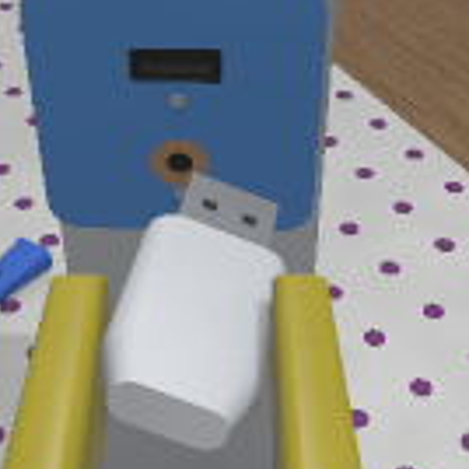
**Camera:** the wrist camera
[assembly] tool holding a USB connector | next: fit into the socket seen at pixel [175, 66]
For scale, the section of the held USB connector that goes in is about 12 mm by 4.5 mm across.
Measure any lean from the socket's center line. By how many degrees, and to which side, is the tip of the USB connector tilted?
8° to the right
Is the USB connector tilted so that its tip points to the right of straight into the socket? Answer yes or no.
yes
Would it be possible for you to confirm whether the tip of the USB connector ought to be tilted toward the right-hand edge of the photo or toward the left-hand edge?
It ought to be tilted toward the left-hand edge.
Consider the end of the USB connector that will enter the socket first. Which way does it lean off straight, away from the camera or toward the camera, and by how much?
Away from the camera, 4°
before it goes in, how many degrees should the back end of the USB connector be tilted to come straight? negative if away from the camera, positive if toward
-4°
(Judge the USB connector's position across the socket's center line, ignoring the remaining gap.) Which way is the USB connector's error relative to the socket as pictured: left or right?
Right
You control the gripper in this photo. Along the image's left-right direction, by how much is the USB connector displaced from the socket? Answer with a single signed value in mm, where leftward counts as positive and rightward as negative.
-8.7 mm
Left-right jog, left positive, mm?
8.7 mm
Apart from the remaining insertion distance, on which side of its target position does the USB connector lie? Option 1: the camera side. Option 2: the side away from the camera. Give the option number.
2
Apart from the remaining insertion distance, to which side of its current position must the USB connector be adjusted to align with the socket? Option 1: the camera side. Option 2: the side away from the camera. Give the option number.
1
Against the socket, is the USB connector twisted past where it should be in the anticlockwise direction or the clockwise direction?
clockwise
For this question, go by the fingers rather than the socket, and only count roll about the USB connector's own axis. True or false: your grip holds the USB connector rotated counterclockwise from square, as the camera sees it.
False
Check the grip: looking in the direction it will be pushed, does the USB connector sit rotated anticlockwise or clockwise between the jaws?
It sits rotated clockwise between the jaws.
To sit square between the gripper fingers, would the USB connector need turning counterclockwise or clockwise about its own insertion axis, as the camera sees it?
Counterclockwise
